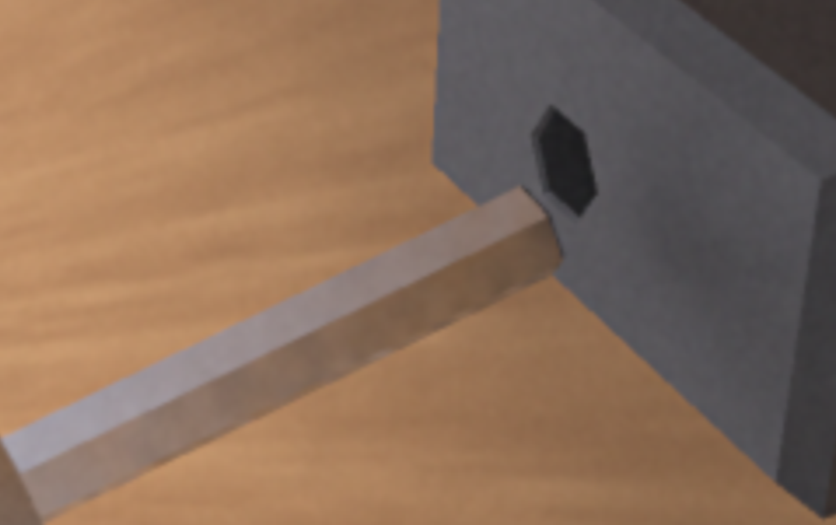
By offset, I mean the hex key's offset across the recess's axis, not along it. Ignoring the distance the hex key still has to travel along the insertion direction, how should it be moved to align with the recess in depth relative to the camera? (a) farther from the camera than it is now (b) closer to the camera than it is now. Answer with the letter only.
a
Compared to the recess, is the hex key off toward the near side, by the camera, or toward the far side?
Toward the near side, 3 mm.
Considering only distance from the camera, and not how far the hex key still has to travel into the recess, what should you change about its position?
Move it farther from the camera
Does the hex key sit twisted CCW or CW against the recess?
It sits twisted 8° CW.
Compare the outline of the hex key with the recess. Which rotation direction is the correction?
Counterclockwise
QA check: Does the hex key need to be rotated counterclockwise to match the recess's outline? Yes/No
Yes
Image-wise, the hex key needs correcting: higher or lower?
Higher
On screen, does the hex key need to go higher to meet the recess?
Yes
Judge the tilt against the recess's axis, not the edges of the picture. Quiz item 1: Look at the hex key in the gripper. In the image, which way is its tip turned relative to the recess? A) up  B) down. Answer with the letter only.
A
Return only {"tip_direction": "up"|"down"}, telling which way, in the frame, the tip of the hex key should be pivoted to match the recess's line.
{"tip_direction": "down"}
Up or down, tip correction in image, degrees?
Down 8°
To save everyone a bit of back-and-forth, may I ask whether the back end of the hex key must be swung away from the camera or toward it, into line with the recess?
Toward
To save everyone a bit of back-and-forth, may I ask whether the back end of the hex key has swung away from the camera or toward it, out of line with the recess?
Away
